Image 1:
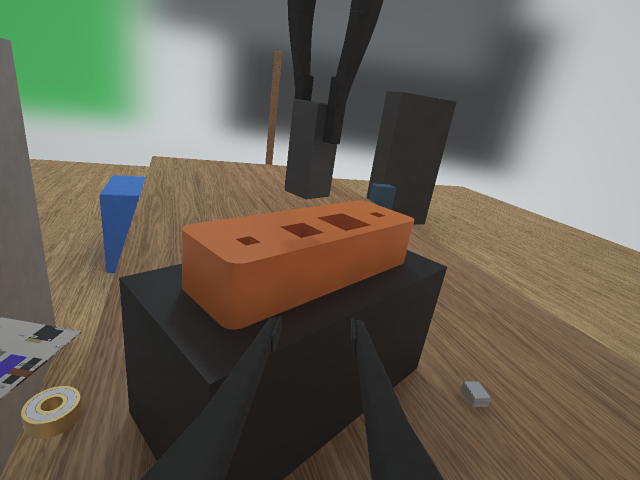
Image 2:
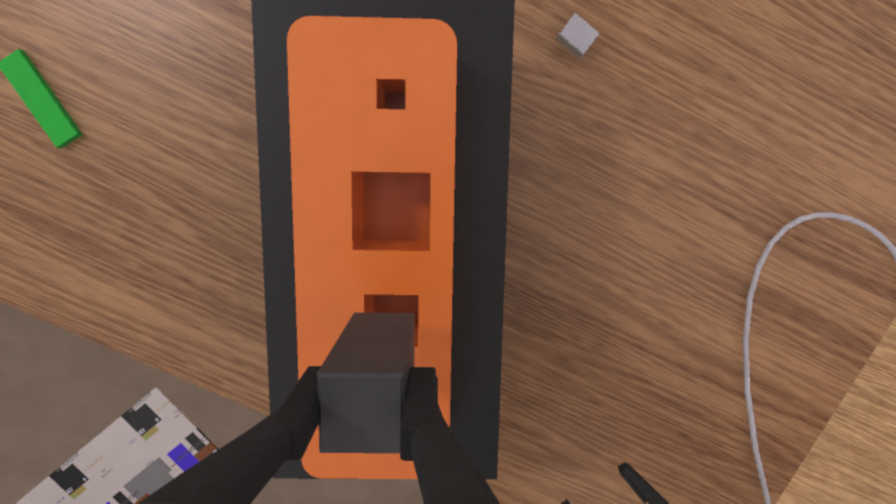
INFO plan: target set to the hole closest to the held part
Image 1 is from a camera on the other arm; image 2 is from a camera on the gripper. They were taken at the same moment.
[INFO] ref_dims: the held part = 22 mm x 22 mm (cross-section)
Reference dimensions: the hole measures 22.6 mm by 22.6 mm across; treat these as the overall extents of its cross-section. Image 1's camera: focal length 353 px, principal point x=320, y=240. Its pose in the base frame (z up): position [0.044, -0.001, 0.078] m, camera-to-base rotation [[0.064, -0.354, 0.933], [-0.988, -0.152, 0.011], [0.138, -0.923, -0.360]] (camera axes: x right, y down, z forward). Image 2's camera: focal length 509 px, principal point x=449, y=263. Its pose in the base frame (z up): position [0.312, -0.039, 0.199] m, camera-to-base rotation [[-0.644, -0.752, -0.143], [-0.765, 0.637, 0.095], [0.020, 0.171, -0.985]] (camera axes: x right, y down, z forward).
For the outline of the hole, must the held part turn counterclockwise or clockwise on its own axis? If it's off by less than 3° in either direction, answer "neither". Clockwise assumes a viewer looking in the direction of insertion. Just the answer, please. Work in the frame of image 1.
neither

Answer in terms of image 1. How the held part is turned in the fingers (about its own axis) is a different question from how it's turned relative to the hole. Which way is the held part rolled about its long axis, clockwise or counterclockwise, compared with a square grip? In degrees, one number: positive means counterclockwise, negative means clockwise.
0

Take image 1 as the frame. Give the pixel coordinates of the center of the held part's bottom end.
x=306, y=194

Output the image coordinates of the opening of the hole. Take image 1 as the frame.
x=302, y=229

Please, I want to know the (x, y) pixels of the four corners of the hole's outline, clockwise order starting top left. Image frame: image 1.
x=279, y=226, x=303, y=222, x=324, y=232, x=301, y=237

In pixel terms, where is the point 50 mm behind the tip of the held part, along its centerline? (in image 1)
x=316, y=117

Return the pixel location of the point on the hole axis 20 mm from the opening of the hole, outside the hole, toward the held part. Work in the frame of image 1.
x=305, y=202

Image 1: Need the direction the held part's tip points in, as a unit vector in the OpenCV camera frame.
[-0.14, 0.92, 0.36]

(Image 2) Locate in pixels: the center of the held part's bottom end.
x=384, y=341

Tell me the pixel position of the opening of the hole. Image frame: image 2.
x=391, y=320

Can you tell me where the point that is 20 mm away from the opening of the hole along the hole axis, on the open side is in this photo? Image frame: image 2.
x=386, y=335

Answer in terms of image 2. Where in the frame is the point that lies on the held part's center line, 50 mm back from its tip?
x=365, y=400

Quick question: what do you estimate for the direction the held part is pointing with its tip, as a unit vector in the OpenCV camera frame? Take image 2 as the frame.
[-0.02, -0.17, 0.99]

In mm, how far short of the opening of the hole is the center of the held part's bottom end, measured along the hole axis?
26.1 mm

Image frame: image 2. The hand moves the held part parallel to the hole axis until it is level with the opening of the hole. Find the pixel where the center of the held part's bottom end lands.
x=391, y=320

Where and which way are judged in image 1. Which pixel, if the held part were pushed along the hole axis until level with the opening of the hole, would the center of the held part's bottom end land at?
x=302, y=229

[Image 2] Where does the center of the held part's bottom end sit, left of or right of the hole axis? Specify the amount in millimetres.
0.0 mm

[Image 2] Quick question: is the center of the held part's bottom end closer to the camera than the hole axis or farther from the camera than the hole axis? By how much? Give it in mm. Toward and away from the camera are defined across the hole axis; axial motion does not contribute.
0.0 mm
